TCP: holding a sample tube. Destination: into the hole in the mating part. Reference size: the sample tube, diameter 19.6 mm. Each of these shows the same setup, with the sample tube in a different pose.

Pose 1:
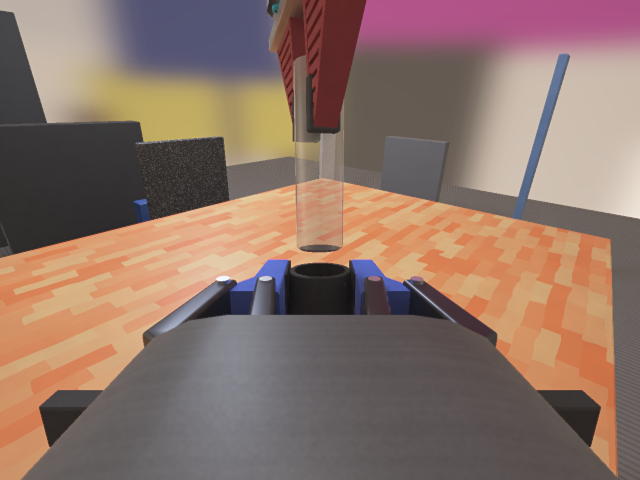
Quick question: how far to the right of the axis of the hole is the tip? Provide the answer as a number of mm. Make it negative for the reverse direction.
0.0
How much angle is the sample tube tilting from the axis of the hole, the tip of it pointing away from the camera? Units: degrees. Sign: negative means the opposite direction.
0

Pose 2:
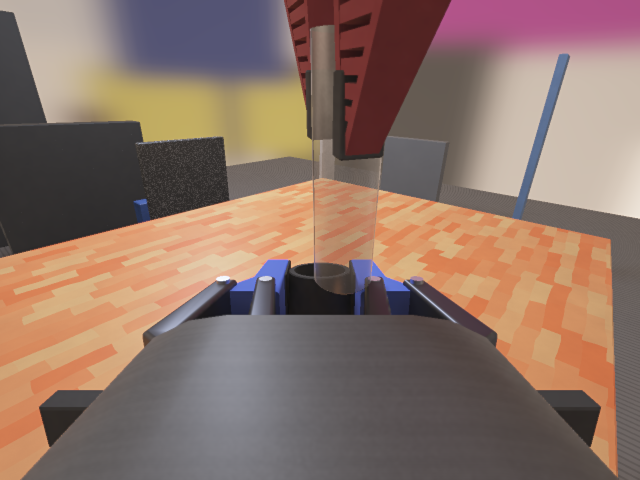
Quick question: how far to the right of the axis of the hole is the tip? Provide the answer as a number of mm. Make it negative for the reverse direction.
8.6
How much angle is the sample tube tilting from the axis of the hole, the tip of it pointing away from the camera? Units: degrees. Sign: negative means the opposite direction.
19

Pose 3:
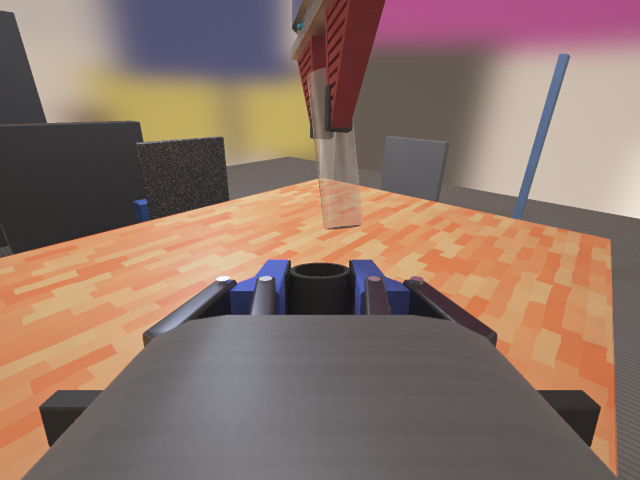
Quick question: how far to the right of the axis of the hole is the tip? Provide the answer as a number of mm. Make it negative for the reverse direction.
10.8
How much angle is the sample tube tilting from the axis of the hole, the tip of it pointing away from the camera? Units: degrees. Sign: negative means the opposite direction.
-3

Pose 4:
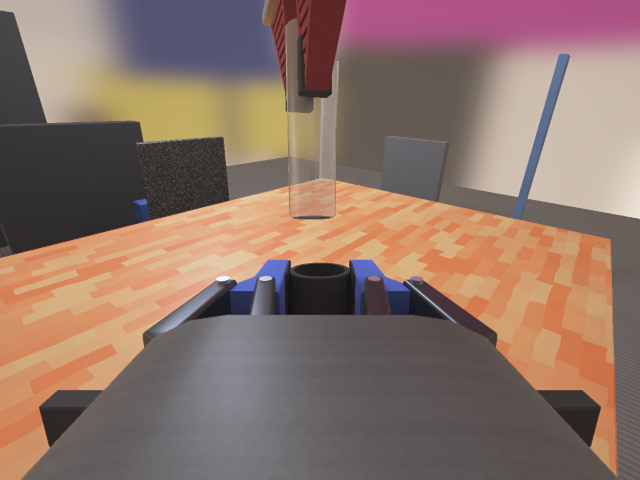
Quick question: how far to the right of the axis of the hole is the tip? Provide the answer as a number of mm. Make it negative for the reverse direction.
-2.9
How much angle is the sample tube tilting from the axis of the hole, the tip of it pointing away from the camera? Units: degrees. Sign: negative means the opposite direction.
0

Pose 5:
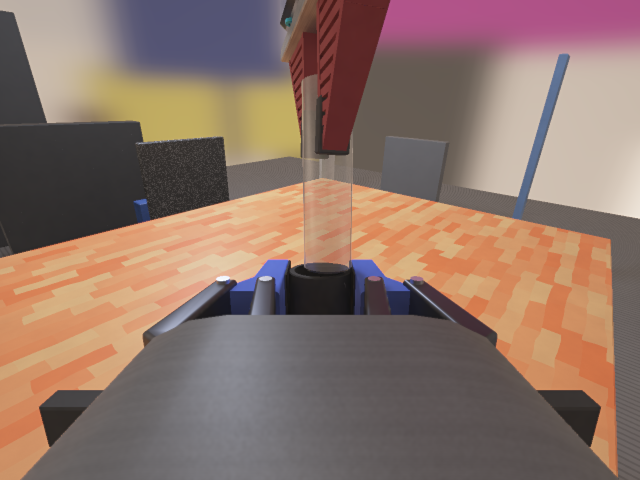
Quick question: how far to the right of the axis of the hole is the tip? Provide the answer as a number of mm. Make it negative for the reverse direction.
3.3
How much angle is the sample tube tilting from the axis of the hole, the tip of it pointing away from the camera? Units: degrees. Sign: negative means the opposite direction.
0

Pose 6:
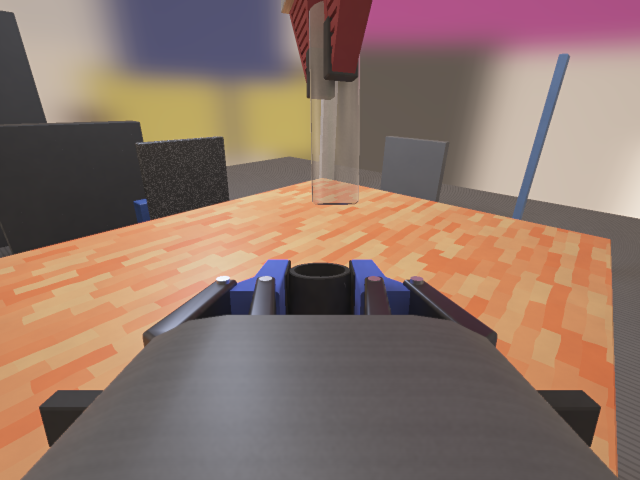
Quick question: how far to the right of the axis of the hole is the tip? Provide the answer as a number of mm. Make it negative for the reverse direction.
6.6
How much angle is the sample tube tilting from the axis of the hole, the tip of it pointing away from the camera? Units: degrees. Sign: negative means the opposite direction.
0

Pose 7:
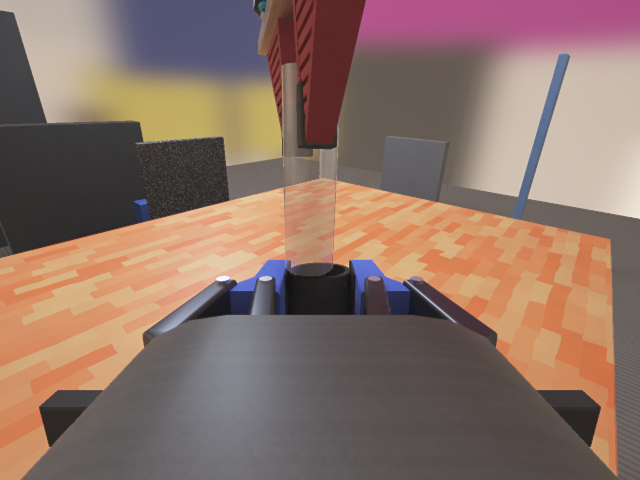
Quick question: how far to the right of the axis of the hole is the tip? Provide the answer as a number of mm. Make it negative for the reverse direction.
-4.5
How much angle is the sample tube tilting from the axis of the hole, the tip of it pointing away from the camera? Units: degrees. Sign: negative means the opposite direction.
11

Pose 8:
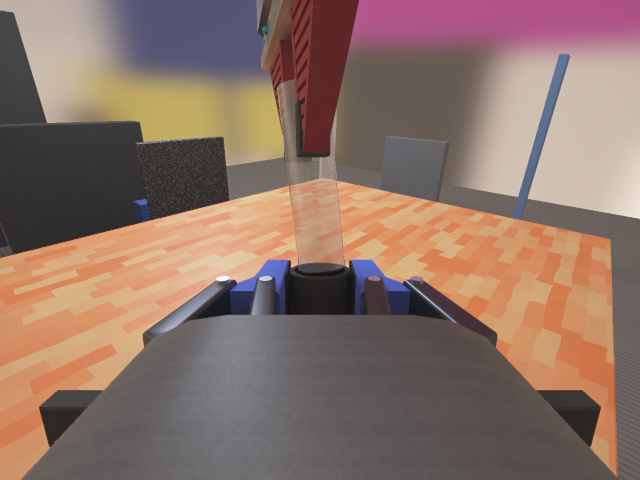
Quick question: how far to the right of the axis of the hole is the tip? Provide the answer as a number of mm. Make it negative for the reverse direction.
1.0
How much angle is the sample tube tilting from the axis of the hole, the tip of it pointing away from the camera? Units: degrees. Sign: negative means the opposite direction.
-1
